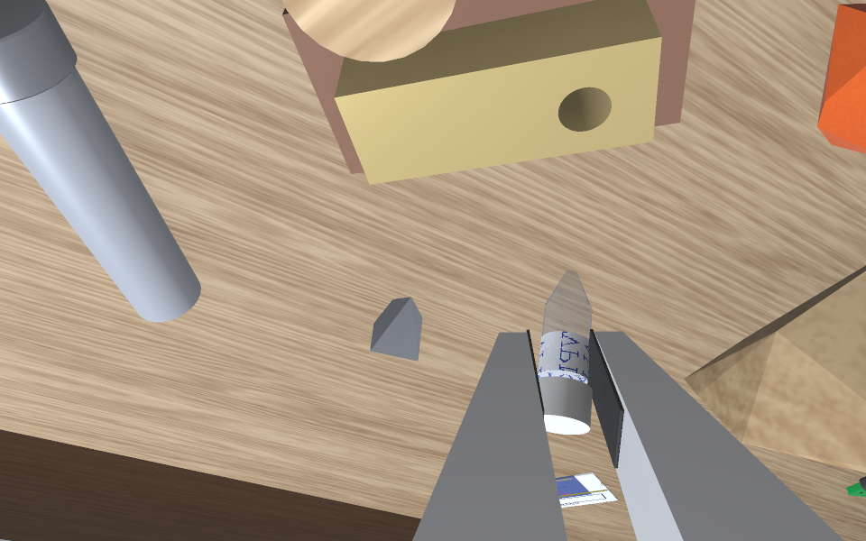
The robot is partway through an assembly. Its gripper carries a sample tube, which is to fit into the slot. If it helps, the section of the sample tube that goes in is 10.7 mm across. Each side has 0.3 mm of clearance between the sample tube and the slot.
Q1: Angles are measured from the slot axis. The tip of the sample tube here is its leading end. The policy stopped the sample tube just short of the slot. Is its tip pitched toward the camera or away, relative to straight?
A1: Its tip is pitched toward the camera.

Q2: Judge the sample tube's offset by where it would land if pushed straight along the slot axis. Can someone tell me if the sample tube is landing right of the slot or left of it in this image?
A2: It's landing left of it.

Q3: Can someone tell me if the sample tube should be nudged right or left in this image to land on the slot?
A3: It should be nudged right.

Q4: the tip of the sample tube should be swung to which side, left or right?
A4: left

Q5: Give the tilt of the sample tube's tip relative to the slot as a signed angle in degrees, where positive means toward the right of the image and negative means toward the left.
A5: +12°

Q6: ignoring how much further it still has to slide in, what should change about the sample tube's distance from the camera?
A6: make it closer
